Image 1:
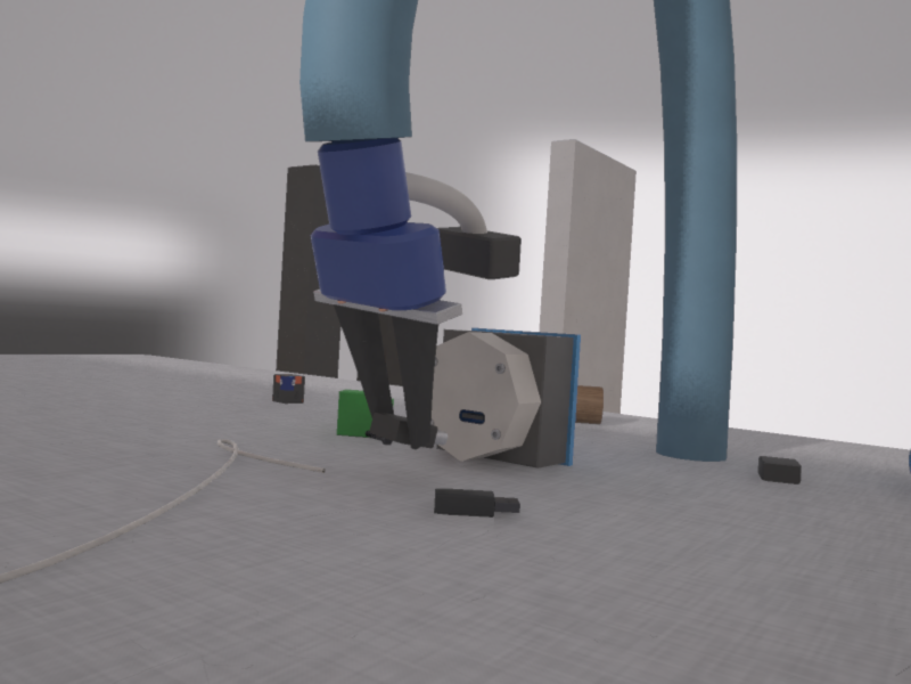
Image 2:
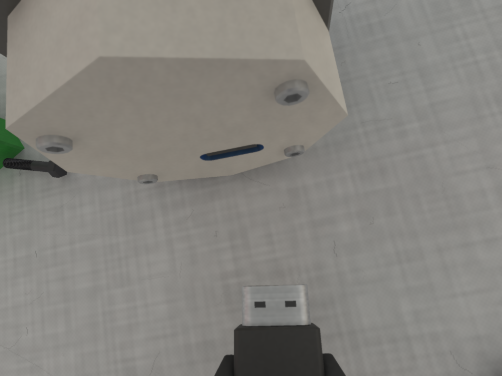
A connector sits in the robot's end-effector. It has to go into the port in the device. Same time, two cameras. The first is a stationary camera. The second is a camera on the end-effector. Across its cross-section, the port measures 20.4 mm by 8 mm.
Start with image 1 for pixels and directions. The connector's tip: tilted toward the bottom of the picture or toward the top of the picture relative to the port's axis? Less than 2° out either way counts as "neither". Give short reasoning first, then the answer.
Tip at (435, 435)
30 mm back along its center line: (398, 429)
If it were straight, that would be at (400, 439)
The difference has a component of 10.9 px toward the top of the picture
At about 1.84 px/mm, that's 10.9 / 1.84 = 5.9 mm
Its back end leans asin(5.9 / 30) = 11° that way, so its tip points toward the bottom of the picture
=> down
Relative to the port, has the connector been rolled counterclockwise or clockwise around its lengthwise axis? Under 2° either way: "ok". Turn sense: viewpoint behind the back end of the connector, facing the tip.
clockwise
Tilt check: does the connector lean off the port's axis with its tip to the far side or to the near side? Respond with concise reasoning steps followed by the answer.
Tip at (435, 435)
30 mm back along its center line: (398, 429)
If it were straight, that would be at (400, 439)
The difference has a component of 2.2 px to the far side
At about 1.36 px/mm, that's 2.2 / 1.36 = 1.6 mm
Its back end leans asin(1.6 / 30) = 3° that way, so its tip points to the near side
=> near side
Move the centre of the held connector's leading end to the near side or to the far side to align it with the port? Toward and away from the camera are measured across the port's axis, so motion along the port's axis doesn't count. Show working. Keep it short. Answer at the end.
Image 1: tip at (435, 435), port at (471, 416)
Image 2: tip at (274, 285), port at (231, 152)
Let g be the gap along the axis, d the offset away from image 1's camera, and s the offset downward in image 1
s ≈ 8.8 mm
In image 1 it looks 22.0 mm out along the axis: 0.6 g + 0.8 d - 0.01 s = 22.0
In image 2 it looks 42.3 mm out along the axis: 0.95 g + 0.12 d + 0.29 s = 42.3
Solving: g = 42.4 mm, d = -4.2 mm
=> far side
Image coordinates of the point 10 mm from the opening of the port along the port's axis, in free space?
(462, 417)
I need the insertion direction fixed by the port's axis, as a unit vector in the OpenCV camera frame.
[0.61, 0.02, 0.79]
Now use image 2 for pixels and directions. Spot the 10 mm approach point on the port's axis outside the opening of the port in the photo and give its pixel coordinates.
(236, 183)
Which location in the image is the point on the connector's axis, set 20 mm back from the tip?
(278, 359)
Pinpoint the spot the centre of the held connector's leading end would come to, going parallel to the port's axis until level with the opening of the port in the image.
(253, 155)
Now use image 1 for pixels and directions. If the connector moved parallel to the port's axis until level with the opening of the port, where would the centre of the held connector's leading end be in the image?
(478, 430)
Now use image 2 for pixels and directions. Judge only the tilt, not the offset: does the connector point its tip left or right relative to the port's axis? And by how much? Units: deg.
right, 7°
